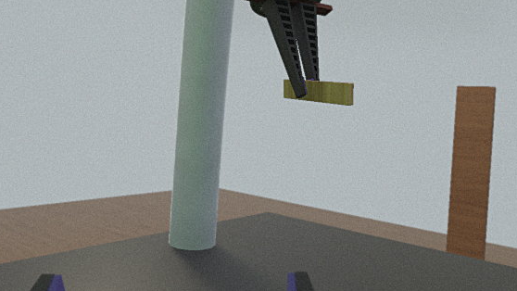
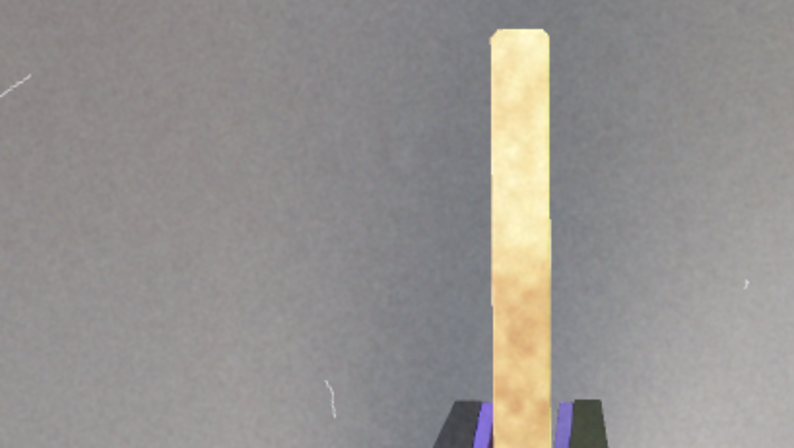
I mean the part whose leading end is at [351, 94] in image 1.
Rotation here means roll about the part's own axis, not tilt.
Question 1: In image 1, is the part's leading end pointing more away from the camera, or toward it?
toward
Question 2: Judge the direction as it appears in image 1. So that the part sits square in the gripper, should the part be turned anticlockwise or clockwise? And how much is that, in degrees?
7° clockwise
